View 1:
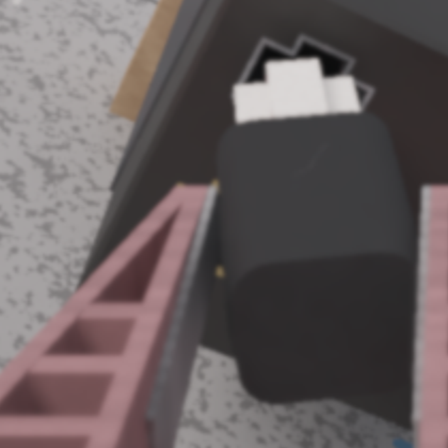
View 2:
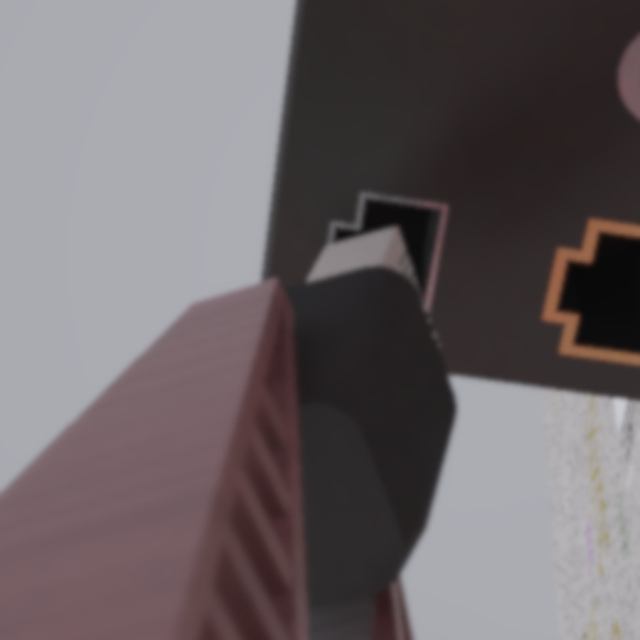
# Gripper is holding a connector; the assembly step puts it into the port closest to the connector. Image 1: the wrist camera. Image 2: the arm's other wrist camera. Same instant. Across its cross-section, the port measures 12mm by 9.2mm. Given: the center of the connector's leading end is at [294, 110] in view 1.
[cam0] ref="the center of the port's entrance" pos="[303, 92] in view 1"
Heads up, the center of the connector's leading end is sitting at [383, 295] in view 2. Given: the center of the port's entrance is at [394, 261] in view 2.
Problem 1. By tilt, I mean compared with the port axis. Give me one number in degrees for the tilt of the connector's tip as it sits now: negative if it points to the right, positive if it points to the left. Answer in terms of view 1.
+9°
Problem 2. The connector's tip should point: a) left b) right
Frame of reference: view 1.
b
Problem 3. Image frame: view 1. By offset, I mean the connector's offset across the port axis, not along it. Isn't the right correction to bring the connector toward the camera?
No
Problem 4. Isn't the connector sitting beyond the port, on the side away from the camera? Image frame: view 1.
No
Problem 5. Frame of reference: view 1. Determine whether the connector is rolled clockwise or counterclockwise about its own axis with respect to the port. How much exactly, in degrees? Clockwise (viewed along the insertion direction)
28 degrees counterclockwise
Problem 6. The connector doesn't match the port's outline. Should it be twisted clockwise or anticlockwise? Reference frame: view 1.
clockwise
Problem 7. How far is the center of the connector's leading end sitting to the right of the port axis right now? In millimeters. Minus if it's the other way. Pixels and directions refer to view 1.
0
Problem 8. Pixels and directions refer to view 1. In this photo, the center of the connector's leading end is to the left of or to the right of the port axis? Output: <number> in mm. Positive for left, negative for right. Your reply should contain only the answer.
0
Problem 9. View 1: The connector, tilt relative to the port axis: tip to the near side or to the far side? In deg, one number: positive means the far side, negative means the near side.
6
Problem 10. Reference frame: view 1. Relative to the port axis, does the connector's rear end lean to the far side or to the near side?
Near side
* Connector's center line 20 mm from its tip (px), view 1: [310, 208]
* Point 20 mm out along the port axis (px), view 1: [282, 199]
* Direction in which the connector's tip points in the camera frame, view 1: [-0.17, -0.41, 0.89]
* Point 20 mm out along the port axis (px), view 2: [385, 382]
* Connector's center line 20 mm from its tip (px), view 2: [342, 391]
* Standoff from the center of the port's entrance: 5 mm
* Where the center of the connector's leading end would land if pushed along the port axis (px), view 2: [385, 266]
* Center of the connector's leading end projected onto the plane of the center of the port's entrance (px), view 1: [299, 85]
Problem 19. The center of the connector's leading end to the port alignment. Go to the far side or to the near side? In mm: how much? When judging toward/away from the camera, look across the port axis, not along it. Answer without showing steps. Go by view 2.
1 mm to the near side
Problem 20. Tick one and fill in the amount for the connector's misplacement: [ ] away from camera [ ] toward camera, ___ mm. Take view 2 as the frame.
Away from camera, 1 mm
